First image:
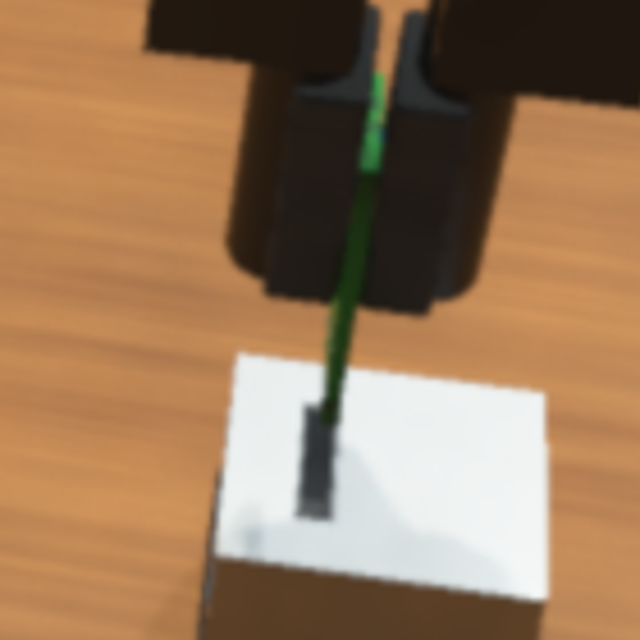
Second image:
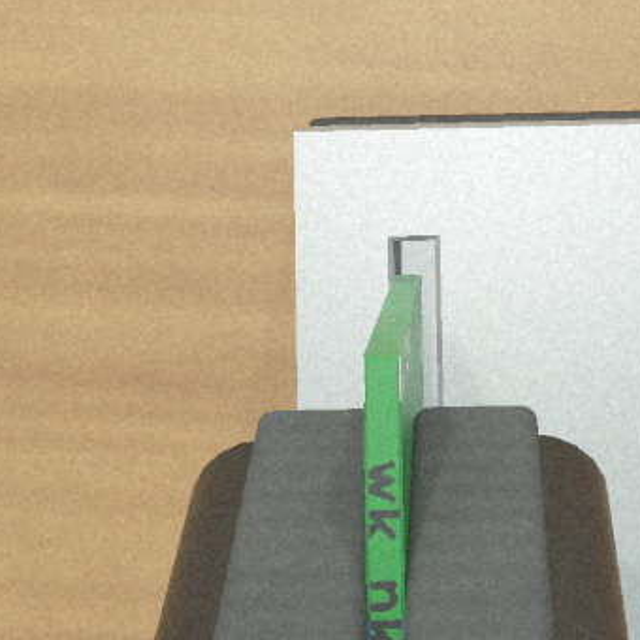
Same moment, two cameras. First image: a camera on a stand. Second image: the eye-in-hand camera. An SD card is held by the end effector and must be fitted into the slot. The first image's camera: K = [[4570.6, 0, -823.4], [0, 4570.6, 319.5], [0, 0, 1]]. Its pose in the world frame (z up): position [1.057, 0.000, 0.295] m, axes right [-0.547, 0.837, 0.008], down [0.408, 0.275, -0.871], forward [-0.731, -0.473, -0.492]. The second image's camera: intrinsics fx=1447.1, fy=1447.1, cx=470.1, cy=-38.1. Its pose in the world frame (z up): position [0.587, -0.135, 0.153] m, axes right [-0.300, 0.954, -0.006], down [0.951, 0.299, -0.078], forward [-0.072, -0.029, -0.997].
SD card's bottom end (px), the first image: [332, 374]
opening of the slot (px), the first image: [318, 460]
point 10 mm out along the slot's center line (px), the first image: [330, 384]
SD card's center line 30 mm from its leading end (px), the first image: [370, 136]
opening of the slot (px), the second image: [416, 392]
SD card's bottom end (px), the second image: [410, 432]
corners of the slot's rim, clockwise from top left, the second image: [393, 241], [434, 240], [440, 546], [398, 547]
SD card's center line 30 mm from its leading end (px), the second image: [387, 566]
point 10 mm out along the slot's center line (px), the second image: [411, 420]
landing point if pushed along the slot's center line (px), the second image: [417, 399]
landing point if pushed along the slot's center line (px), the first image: [318, 463]

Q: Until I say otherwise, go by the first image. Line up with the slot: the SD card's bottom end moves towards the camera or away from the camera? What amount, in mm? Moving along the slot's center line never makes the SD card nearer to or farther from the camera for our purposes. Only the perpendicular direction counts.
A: away, 0.5 mm

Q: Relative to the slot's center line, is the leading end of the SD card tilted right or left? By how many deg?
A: 0°

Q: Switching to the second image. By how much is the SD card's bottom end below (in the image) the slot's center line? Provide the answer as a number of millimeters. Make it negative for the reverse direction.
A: +0.5

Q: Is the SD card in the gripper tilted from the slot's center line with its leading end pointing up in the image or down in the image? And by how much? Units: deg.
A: 0°

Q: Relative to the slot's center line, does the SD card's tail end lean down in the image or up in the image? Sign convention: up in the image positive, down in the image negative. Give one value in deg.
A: 0
